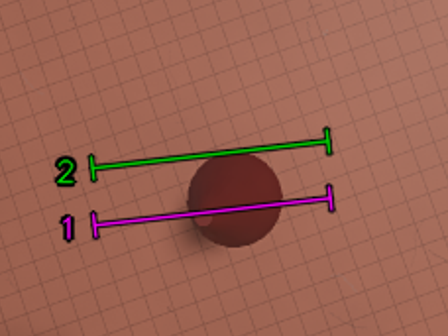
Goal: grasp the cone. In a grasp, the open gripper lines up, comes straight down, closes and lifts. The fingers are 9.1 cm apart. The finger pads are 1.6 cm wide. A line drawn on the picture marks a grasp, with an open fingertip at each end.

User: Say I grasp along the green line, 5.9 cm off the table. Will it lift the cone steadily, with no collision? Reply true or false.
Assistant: false
